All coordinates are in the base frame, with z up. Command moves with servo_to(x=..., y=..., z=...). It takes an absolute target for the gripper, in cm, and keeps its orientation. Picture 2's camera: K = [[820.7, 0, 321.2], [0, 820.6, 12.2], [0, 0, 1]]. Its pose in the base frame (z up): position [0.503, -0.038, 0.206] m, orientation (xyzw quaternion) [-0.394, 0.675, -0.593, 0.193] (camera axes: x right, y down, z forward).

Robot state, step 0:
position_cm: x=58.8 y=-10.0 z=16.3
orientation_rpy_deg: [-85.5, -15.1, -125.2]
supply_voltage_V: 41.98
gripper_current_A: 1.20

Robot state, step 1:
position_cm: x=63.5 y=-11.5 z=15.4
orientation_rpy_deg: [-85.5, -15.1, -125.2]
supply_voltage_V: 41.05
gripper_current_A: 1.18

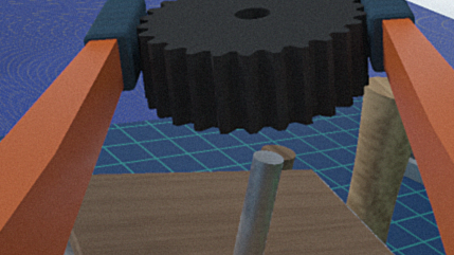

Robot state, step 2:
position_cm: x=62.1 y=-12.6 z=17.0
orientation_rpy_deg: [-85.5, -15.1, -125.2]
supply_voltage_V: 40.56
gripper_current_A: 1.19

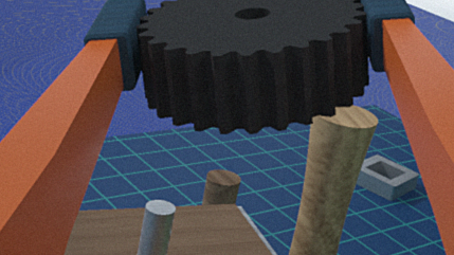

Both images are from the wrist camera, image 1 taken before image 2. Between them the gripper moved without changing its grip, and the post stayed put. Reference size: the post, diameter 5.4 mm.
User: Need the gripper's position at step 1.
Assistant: x=63.5 y=-11.5 z=15.4
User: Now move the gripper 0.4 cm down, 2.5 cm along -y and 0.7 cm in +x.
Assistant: servo_to(x=62.8, y=-15.1, z=16.6)
